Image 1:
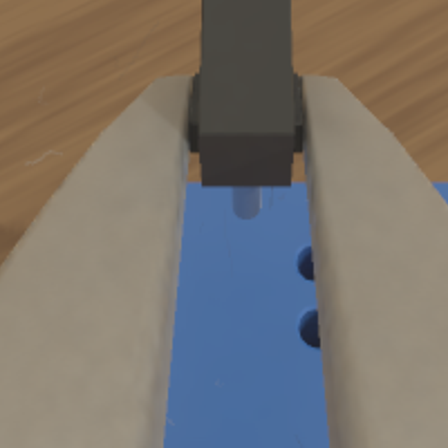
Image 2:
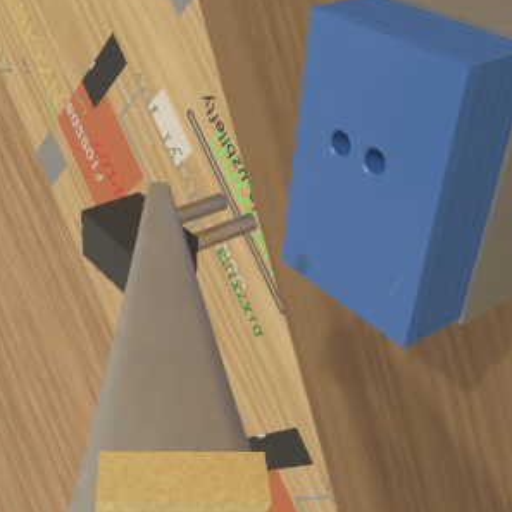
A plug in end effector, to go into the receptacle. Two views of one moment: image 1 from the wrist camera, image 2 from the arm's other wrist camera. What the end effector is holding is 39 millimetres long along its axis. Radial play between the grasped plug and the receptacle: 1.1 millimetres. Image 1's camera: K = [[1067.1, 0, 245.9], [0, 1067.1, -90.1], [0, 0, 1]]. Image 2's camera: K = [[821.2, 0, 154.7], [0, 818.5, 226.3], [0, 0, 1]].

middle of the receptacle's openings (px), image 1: (316, 294)
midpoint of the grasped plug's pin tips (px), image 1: (246, 172)
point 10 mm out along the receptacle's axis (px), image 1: (319, 274)
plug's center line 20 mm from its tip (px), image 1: (246, 115)
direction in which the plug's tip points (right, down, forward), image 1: [0.00, 0.63, 0.78]
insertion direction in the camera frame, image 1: [0.00, 0.63, 0.78]
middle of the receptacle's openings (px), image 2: (355, 153)
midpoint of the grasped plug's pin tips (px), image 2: (236, 211)
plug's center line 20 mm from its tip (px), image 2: (172, 234)
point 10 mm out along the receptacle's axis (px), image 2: (327, 162)
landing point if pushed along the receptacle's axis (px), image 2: (321, 180)
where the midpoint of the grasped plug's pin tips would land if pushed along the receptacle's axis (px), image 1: (246, 240)
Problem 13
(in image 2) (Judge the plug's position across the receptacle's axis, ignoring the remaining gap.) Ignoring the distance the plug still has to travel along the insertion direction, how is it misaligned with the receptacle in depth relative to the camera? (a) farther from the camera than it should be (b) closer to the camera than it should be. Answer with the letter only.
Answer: a
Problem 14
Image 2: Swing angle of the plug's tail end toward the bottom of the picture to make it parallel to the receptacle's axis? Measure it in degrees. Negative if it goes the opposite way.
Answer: 0.0
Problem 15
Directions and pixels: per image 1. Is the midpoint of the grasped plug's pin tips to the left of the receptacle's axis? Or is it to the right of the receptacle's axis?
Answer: left
